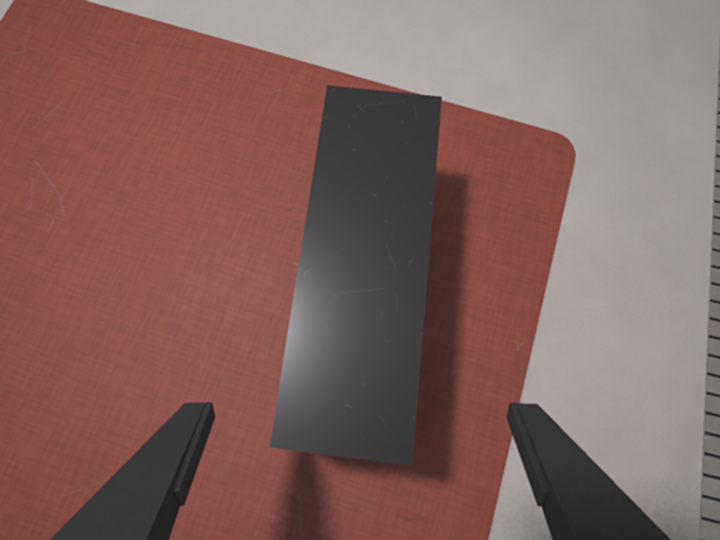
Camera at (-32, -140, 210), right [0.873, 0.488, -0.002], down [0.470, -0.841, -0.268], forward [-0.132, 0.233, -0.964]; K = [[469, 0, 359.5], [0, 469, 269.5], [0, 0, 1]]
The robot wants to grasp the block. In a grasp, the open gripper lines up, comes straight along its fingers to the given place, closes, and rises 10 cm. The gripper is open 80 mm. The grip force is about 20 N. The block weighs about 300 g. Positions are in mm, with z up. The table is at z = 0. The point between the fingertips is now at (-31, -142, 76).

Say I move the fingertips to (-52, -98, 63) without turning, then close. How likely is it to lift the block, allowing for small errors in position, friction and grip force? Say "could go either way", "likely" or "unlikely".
could go either way
